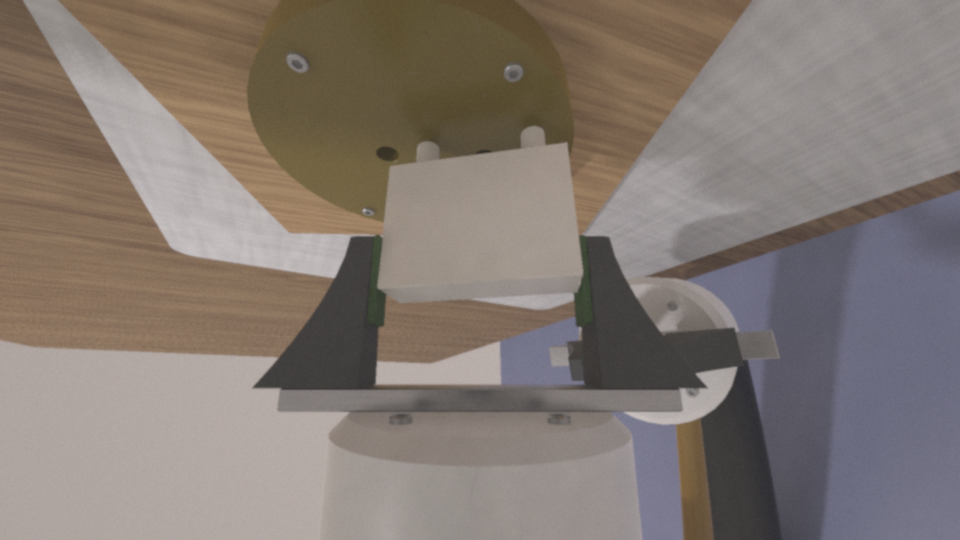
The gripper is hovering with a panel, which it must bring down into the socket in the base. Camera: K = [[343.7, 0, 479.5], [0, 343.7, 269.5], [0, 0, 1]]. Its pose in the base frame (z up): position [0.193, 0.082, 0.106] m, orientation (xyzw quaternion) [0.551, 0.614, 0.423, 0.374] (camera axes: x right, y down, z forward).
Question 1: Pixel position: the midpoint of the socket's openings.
(436, 156)

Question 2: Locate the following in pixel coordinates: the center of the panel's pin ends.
(479, 140)

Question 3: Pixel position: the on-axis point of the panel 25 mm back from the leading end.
(479, 203)

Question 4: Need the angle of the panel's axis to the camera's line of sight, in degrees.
48

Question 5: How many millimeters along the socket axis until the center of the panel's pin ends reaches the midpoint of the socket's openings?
3 mm

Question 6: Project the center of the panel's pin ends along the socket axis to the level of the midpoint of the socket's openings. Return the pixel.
(479, 135)

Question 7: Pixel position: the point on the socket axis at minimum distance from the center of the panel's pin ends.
(436, 161)

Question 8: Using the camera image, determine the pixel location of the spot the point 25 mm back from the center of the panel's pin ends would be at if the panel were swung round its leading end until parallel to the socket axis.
(479, 203)

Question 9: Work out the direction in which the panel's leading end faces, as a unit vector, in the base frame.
[0.00, 0.00, -1.00]

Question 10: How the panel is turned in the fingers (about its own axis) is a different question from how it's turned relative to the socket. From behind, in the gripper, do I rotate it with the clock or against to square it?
with

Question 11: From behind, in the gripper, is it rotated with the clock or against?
against

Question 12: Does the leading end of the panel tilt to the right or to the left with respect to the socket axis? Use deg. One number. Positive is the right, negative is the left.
0

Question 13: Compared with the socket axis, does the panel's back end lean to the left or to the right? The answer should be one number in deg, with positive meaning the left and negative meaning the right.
0

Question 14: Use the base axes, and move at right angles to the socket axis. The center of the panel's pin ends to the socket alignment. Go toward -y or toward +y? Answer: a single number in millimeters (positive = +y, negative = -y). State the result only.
-15

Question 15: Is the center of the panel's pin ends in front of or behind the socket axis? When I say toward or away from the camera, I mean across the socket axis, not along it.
in front

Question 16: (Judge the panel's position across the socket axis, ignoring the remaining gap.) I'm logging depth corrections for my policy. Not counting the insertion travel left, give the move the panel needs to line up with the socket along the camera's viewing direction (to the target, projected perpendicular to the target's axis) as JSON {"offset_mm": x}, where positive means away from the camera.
{"offset_mm": 12}

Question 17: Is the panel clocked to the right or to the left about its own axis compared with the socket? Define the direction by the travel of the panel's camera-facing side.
left

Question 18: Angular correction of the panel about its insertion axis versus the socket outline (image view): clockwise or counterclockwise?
clockwise

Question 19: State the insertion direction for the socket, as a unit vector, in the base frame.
[0.00, 0.00, -1.00]

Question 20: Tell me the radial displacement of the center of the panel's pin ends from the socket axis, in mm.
19
